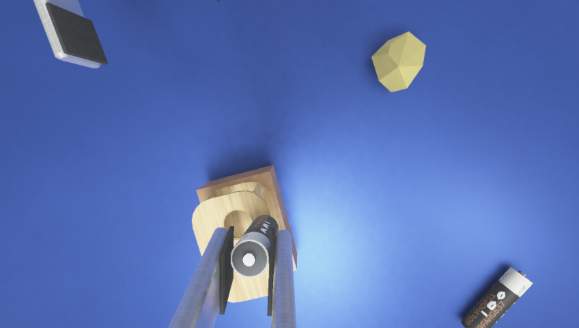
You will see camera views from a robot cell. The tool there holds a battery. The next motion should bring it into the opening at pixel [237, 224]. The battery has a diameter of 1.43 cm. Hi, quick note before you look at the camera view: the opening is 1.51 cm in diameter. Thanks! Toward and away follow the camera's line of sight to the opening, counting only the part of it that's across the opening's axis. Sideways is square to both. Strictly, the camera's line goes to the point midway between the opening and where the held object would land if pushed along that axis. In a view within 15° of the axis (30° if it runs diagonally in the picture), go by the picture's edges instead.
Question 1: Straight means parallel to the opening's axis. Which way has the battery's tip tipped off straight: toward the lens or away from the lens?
Away from the lens, by 6°.
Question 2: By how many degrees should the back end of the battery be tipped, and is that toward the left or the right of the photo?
3°, toward the right.
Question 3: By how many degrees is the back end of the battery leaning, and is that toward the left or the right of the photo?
3°, toward the left.
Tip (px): (264, 228)
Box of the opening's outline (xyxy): [223, 210, 252, 238]
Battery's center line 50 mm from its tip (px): (249, 258)
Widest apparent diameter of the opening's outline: 29 px
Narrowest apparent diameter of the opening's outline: 28 px
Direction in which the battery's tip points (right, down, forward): [0.05, -0.02, 1.00]
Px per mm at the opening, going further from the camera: 1.9
